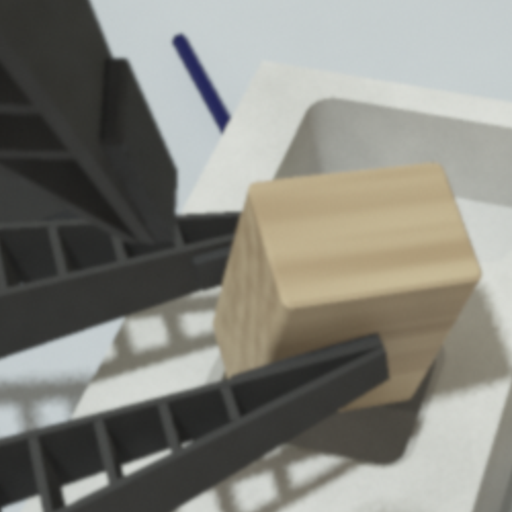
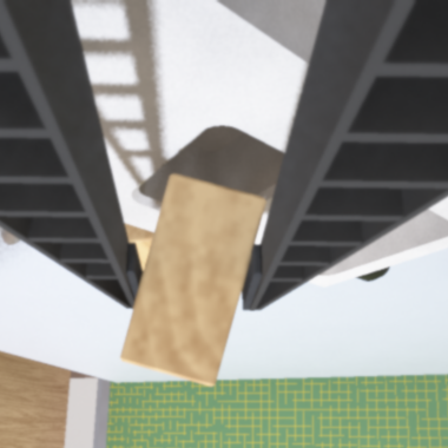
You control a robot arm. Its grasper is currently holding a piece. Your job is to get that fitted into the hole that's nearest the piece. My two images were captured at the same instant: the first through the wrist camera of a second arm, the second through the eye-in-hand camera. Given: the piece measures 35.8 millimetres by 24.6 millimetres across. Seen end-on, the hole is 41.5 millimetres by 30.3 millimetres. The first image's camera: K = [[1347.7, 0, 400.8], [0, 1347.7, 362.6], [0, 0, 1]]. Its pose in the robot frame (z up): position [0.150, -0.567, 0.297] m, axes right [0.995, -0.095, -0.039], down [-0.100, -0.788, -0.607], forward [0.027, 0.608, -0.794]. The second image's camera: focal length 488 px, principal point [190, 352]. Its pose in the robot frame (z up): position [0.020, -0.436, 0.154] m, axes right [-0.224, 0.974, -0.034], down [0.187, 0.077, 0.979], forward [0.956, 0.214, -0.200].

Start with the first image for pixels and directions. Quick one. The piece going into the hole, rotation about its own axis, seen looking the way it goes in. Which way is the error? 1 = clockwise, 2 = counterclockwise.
2
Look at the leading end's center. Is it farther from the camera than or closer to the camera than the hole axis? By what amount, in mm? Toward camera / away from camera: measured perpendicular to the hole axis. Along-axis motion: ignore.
0.5 mm farther
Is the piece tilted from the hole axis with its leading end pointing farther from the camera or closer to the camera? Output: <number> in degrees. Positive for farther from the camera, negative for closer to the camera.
12
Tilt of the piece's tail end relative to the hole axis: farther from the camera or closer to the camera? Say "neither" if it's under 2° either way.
Closer
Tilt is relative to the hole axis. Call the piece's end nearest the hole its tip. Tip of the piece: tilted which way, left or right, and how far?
15° to the left
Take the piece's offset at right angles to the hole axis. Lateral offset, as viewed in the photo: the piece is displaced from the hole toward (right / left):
Left
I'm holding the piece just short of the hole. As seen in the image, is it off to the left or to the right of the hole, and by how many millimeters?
To the left, 1.1 mm
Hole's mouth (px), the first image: [321, 380]
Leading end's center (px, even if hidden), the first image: [312, 359]
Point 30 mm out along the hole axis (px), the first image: [307, 283]
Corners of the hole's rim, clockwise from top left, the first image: [251, 305], [440, 344], [398, 464], [198, 418]
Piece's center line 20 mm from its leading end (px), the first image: [333, 310]
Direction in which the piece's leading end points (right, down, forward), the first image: [-0.25, 0.46, 0.85]
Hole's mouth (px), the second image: [215, 185]
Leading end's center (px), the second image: [217, 205]
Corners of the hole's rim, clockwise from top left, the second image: [132, 197], [218, 125], [308, 171], [213, 226]
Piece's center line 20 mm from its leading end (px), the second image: [198, 274]
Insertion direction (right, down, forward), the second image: [0.03, -0.98, 0.20]
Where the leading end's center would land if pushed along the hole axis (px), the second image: [217, 183]
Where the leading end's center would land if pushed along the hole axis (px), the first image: [315, 379]
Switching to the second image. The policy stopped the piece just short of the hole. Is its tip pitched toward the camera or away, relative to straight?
Its tip is pitched toward the camera.
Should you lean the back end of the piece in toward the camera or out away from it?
toward
